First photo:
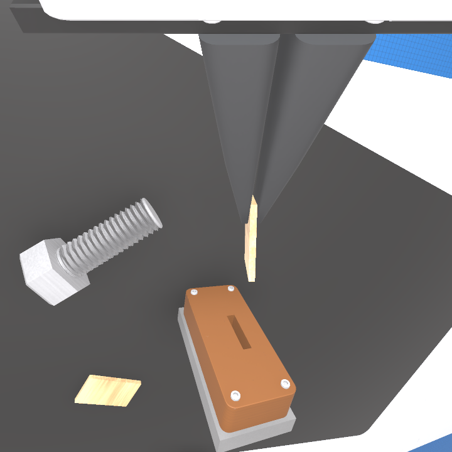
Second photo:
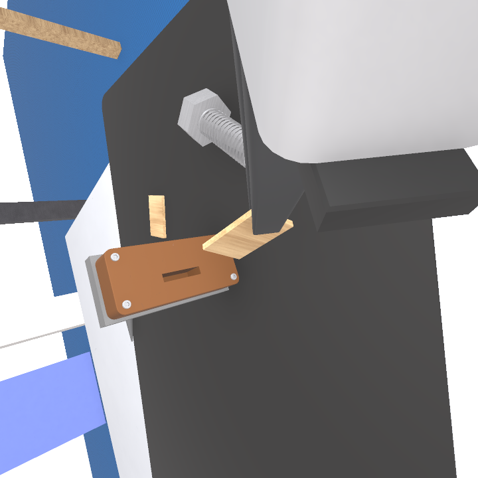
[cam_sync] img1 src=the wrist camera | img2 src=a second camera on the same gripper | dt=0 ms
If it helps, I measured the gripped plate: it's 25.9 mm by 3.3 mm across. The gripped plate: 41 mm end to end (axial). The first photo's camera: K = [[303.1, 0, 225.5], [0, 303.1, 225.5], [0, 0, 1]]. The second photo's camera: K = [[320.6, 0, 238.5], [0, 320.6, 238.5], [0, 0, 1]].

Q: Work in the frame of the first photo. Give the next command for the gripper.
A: Swing the gripped plate's back end 10 deg to the right and 3 deg nearer to the camera, pivoting on its tip. Twist it 19 deg anticlockwise, as seen from its back end. Move the gripped plate 2 mm to the right. Then guide it straight in.
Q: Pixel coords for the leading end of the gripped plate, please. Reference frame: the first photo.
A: (249, 269)
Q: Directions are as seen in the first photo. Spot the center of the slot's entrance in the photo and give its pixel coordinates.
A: (238, 331)
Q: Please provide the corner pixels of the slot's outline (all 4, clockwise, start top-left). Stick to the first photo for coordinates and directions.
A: (226, 315), (234, 314), (251, 348), (243, 349)
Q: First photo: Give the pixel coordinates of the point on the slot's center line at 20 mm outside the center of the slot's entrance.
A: (244, 305)
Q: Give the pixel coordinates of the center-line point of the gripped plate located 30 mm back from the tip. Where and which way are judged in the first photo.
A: (250, 218)
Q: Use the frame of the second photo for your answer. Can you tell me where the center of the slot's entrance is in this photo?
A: (182, 273)
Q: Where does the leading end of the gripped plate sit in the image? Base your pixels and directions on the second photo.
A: (221, 252)
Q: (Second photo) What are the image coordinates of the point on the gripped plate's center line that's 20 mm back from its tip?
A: (245, 236)
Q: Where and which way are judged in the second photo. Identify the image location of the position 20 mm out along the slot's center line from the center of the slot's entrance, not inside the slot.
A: (198, 265)
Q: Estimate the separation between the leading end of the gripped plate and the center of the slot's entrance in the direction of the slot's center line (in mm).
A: 44 mm
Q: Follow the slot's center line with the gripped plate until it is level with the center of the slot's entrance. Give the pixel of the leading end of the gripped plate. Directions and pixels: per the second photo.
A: (183, 271)
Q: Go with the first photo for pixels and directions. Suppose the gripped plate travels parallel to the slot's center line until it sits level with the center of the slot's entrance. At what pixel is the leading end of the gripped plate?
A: (236, 329)
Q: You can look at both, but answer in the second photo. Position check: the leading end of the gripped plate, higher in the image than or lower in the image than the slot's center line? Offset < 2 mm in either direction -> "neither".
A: neither
